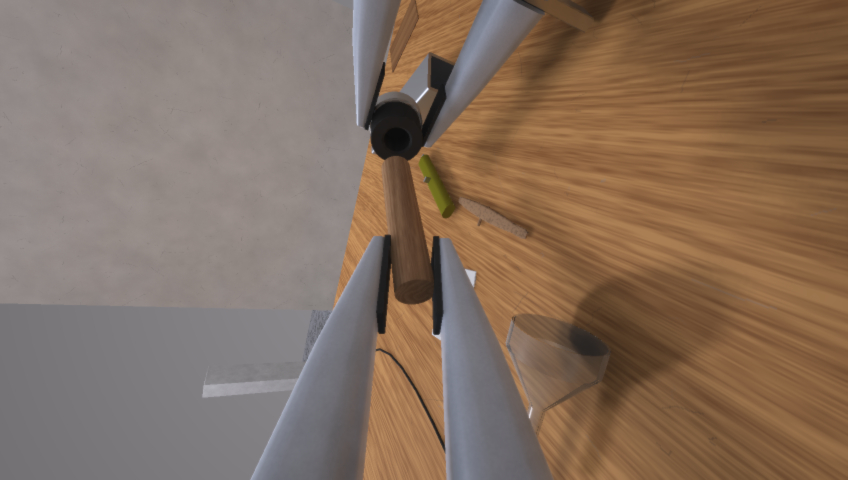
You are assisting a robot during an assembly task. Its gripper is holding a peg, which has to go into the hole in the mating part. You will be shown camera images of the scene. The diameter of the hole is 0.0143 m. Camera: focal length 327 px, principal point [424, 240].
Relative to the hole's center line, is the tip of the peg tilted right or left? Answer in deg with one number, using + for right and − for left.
-3

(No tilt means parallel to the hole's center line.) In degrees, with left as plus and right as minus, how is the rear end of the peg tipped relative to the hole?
-3°

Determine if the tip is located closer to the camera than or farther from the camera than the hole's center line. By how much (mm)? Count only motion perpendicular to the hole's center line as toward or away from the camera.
Closer, 0.1 mm

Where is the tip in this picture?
[395, 168]

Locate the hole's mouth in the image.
[396, 140]

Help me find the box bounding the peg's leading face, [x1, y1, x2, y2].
[381, 156, 409, 180]

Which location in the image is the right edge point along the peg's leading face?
[409, 167]

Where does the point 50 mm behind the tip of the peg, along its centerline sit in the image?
[407, 241]

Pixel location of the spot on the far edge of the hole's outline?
[397, 152]

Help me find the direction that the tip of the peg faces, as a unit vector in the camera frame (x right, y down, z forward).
[-0.15, -0.71, 0.69]

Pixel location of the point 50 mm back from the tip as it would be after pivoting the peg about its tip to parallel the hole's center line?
[400, 241]

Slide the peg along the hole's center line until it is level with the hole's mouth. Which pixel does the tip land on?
[393, 140]

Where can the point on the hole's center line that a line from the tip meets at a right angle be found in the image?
[399, 168]
